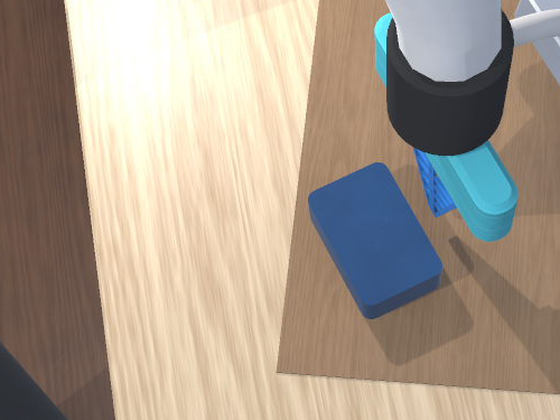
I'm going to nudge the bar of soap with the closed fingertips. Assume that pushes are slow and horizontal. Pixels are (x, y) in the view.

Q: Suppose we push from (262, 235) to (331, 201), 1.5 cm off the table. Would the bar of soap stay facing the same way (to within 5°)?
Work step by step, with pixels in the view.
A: In the view, it goes mostly right.
The center of mass is at (374, 240).
The push's line passes above the center of mass.
Pushing right, above the center of mass, turns it clockwise.
Answer: No.
